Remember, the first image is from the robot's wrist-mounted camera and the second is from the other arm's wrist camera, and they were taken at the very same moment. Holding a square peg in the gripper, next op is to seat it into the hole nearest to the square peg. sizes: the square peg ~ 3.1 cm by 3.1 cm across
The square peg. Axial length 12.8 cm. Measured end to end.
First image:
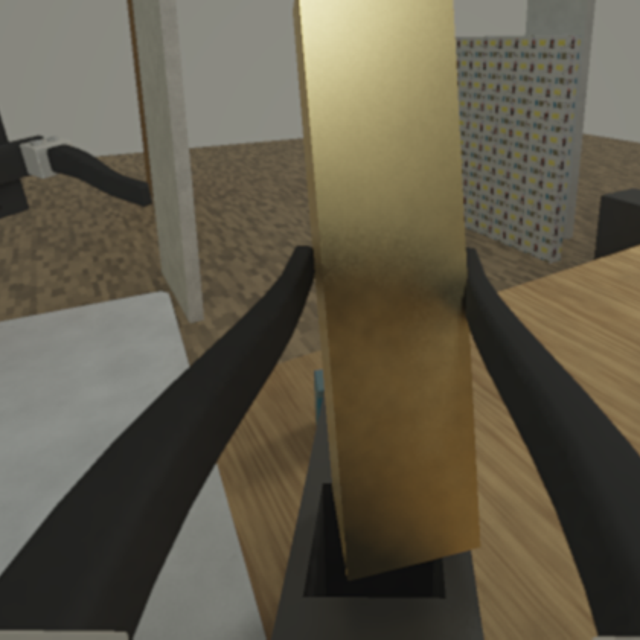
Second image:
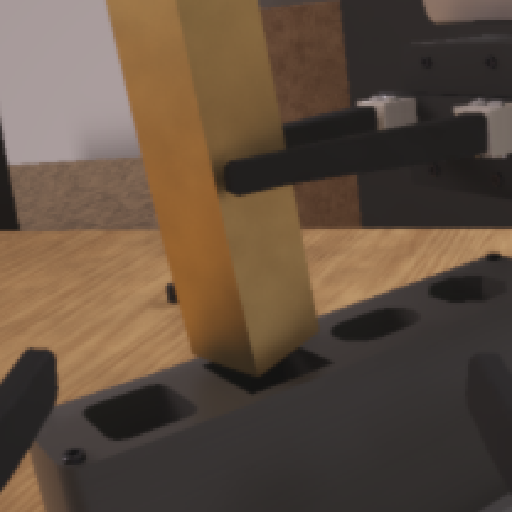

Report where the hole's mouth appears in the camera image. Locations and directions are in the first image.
(377, 533)

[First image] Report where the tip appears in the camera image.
(400, 515)

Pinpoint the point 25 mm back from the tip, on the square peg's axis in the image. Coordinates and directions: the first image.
(393, 422)

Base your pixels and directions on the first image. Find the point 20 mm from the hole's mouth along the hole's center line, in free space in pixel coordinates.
(377, 468)

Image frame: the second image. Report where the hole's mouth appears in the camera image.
(266, 364)

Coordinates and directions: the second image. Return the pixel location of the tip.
(255, 343)

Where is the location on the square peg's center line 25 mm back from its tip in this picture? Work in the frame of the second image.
(240, 277)

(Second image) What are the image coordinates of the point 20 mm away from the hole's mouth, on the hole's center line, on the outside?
(259, 308)

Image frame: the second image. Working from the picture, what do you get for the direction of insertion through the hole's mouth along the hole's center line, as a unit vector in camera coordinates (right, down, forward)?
[0.11, 0.96, 0.27]

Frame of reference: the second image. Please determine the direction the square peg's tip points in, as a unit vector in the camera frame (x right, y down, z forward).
[0.18, 0.90, 0.40]

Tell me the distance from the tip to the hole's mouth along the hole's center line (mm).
6.1

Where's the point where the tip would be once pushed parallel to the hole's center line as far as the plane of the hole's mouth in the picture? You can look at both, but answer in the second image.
(257, 359)

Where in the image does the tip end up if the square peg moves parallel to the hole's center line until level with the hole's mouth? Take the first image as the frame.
(399, 534)

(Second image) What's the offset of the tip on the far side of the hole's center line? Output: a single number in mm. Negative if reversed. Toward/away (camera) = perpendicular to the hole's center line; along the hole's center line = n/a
5.1

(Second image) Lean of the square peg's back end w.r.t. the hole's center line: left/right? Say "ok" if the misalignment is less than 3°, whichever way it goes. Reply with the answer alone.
Left

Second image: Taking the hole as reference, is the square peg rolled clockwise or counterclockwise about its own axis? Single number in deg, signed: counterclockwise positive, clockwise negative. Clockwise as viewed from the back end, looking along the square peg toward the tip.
13

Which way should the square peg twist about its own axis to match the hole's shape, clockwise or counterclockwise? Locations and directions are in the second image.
Clockwise

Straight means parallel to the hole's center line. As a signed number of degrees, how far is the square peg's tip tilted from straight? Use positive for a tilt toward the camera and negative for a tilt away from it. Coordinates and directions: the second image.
-8°

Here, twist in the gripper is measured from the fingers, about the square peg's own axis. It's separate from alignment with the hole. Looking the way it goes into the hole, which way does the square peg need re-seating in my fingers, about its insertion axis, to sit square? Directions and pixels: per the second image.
Clockwise

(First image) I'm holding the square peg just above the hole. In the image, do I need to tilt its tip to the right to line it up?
No
